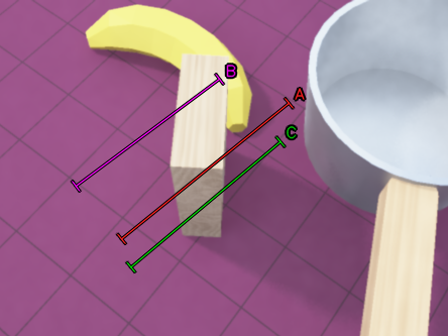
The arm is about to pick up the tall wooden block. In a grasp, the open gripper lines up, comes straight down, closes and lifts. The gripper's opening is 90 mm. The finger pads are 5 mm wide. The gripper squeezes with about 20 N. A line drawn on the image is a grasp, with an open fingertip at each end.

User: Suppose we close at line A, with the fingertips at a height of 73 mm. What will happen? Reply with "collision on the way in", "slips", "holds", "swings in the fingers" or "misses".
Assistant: slips
